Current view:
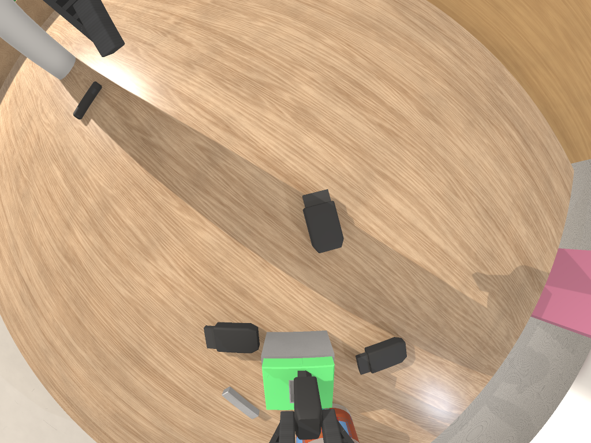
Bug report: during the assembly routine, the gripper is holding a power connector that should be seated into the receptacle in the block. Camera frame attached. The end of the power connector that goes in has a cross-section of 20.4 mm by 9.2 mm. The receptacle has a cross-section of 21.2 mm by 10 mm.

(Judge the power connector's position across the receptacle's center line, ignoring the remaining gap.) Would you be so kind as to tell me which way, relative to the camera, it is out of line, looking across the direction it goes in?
Toward the camera
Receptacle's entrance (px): [297, 391]
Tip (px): [304, 381]
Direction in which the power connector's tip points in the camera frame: [-0.02, 0.02, 1.00]
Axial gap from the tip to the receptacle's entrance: 0 mm
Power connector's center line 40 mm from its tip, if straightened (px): [307, 422]
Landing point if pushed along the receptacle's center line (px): [304, 381]
